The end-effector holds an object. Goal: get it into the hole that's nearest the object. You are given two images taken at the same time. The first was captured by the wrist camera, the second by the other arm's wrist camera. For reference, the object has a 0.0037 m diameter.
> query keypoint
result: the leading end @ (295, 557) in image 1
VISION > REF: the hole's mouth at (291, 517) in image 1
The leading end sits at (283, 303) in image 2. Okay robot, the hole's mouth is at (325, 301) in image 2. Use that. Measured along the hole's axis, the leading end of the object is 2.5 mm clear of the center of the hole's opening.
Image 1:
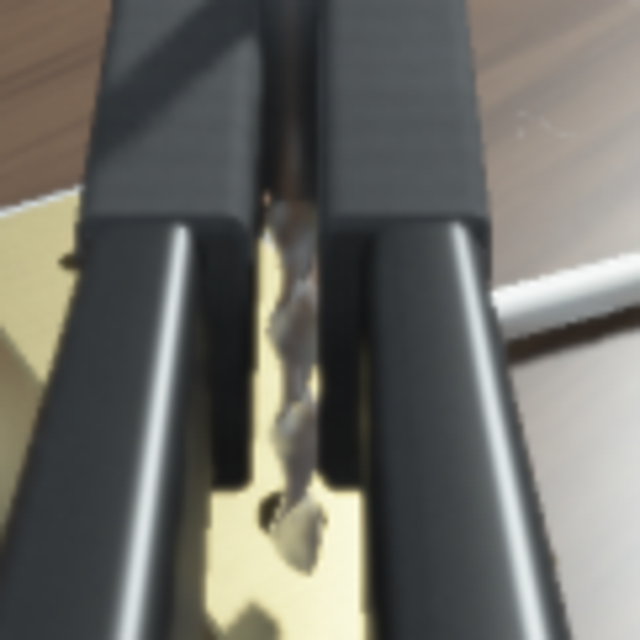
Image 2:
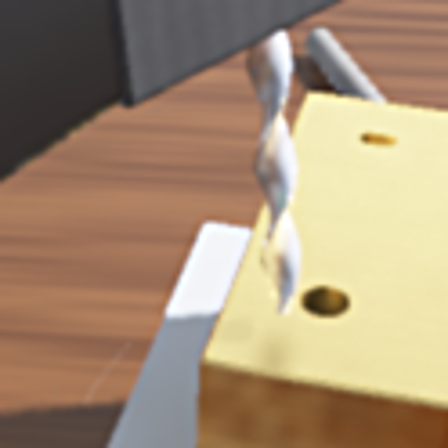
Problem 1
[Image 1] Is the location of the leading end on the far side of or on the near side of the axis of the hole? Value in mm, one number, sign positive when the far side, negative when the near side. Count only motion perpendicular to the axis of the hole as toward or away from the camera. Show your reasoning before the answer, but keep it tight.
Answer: Image 1: leading end at (295, 557), hole at (291, 517)
Image 2: leading end at (283, 303), hole at (325, 301)
Let g be the gap along the axis, d the offset away from image 1's camera, and s the offset to the right in image 1
s ≈ 0.7 mm
In image 1 it looks -2.5 mm out along the axis: 0.69 g + 0.72 d = -2.5
In image 2 it looks -3.9 mm across the axis (right is positive): 0.76 d + 0.65 s = -3.9
Solving: g = 2.4 mm, d = -5.7 mm
Final answer: -5.7
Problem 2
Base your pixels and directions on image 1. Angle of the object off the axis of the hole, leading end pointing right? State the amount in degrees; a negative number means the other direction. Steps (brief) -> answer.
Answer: Leading end at (295, 557)
30 mm back along its center line: (292, 216)
If it were straight, that would be at (355, 200)
The difference has a component of 59.6 px left
At about 16.4 px/mm, that's 59.6 / 16.4 = 3.6 mm
Its back end leans asin(3.6 / 30) = 7° that way, so its leading end points right
Final answer: +7
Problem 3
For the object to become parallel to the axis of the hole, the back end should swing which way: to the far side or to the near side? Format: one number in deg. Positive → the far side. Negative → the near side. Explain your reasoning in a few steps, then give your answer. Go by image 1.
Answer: If it were straight, the object would be seen about 43° from end-on
It's seen about 39° from end-on
Its back end leans 43 - 39 = 4° to the near side, so its leading end points to the far side
Final answer: +4
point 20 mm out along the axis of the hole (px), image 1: (328, 295)
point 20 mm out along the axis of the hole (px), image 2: (348, 110)
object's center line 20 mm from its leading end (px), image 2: (270, 100)
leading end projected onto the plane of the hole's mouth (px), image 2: (281, 325)
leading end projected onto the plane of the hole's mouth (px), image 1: (290, 585)
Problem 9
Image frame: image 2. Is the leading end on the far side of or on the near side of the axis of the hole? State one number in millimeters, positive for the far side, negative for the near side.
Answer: -4.3
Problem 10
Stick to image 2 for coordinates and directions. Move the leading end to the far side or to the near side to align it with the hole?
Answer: far side
